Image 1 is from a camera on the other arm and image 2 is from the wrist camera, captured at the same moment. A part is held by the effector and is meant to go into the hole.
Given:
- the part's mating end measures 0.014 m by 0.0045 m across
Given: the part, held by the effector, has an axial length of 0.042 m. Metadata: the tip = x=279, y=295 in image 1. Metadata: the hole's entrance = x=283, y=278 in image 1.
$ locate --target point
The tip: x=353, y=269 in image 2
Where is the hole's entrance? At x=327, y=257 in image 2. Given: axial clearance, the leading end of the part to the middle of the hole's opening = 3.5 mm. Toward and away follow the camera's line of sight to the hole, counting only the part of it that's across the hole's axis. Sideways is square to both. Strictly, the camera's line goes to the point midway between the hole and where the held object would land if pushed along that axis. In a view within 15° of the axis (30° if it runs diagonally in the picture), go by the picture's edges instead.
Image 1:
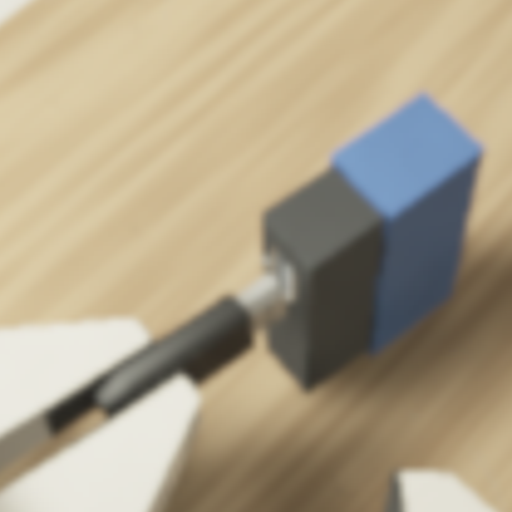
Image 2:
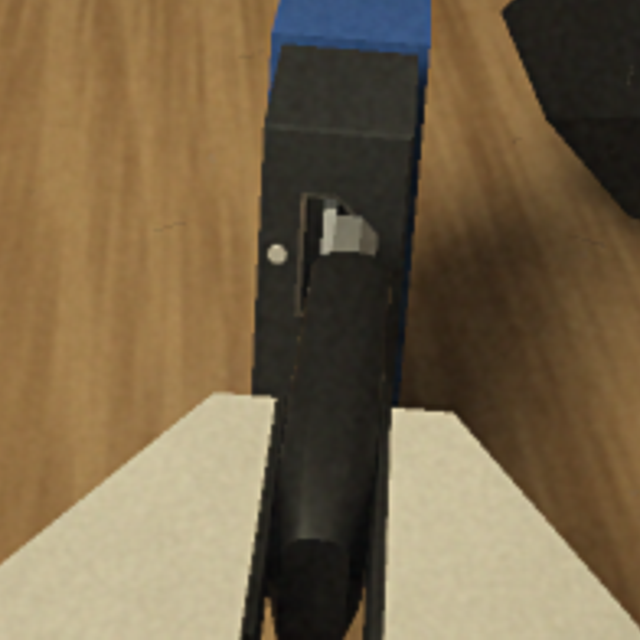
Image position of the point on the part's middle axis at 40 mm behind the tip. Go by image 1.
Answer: x=115, y=406

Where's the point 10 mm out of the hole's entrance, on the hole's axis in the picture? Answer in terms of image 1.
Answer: x=244, y=304

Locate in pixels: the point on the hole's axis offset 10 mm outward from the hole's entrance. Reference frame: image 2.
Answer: x=319, y=314

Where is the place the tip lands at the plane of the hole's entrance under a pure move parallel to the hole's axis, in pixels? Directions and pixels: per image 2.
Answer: x=355, y=250

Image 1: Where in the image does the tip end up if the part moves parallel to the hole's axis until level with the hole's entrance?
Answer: x=292, y=285

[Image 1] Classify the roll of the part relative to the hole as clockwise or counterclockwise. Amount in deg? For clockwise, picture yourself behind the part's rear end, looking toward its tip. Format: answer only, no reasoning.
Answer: Clockwise, 1°

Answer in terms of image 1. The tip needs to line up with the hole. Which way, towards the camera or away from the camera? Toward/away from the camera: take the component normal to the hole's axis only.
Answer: Away

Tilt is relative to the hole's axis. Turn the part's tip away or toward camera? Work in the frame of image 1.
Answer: away

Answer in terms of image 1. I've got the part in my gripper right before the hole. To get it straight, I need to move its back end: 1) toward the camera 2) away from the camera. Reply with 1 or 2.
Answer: 1

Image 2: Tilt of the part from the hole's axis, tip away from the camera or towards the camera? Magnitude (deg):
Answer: Towards, 2°
